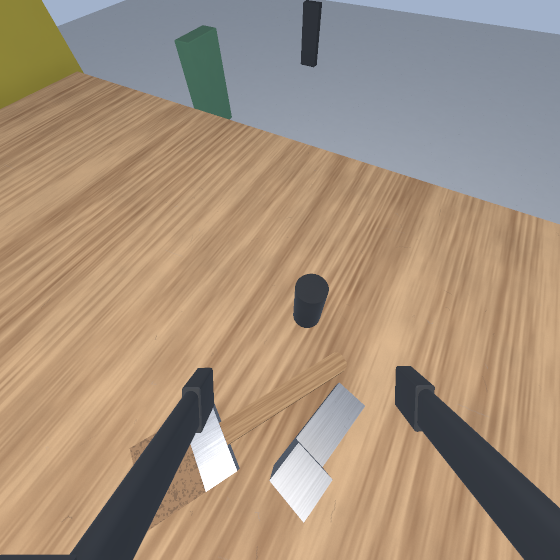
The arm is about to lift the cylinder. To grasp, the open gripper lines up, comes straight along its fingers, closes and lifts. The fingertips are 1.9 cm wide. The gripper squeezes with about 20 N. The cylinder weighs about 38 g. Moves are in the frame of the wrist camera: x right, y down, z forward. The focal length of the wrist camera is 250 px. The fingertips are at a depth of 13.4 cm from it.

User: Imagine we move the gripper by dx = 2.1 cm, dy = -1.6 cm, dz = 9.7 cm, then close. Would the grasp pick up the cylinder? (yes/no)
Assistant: no
